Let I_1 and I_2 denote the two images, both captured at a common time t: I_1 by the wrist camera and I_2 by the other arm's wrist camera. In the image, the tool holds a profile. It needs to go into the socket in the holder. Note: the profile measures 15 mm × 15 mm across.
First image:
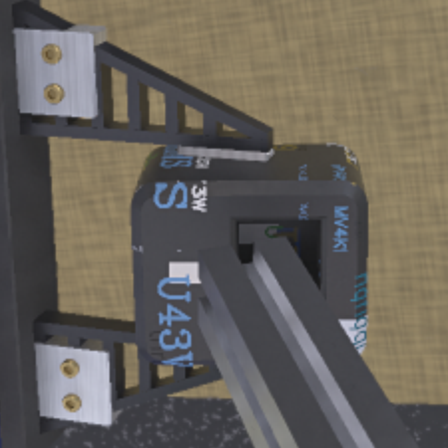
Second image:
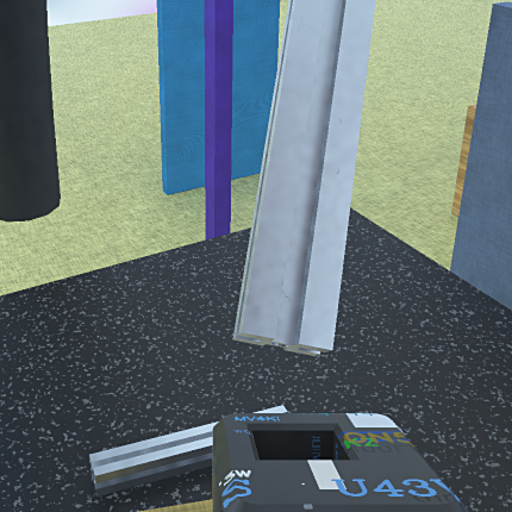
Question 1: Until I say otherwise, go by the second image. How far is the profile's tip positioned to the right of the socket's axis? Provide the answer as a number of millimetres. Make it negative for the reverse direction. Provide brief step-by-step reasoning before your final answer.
Tip at [279, 344], socket at [299, 440]
Gap along the axis ≈ 18.9 mm
Pushed straight in, it lands at [279, 454]
Its miss has a component of 19.5 px to the left
Scale that way ≈ 5.73 px/mm
Offset = 19.5 / 5.73 = 3.4 mm
So: -3.4

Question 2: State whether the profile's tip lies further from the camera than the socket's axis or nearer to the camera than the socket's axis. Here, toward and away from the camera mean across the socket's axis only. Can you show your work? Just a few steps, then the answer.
The second image: tip at [279, 344], socket at [299, 440]
The first image: tip at [241, 280], socket at [278, 262]
Let g be the gap along the axis, d the offset away from the second image's camera, and s the offset to the right in the second image
s ≈ -3.4 mm
In the second image it looks 15.3 mm out along the axis: 0.94 g + 0.35 d = 15.3
In the first image it looks -6.2 mm across the axis (right is positive): 0.99 d - 0.15 s = -6.2
Solving: g = 18.8 mm, d = -6.8 mm
So: Nearer

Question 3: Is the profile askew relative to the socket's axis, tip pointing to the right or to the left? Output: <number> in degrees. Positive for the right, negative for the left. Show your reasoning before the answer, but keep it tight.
Tip at [279, 344]
50 mm back along its center line: [317, 84]
If it were straight, that would be at [279, 54]
The difference has a component of 38.9 px to the right
At about 5.54 px/mm, that's 38.9 / 5.54 = 7.0 mm
Its tail end leans asin(7.0 / 50) = 8° that way, so its tip points to the left
So: -8

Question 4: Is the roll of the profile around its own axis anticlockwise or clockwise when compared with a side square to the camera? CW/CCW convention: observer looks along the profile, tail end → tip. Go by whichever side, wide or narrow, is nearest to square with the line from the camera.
Anticlockwise

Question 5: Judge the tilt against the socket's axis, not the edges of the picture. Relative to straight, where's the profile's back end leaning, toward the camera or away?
It's leaning away from the camera.

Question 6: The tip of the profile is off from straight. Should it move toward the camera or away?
away
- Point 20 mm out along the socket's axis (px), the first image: [279, 307]
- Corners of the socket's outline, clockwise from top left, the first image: [235, 222], [321, 221], [321, 300], [236, 301]
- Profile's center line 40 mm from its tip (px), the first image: [324, 434]
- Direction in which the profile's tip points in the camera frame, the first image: [-0.33, -0.43, 0.84]
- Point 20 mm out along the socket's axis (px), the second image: [299, 329]
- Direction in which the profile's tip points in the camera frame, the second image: [-0.19, 0.93, -0.31]
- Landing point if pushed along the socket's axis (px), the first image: [244, 240]

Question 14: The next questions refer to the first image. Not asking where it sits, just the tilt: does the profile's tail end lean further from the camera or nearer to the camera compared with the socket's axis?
Further

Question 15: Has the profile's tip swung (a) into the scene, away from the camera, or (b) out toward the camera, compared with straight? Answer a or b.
b

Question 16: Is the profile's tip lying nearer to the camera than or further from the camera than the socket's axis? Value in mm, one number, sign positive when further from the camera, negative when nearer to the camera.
-4.2

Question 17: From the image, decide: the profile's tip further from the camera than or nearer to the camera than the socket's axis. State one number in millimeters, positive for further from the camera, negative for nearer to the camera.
-4.2
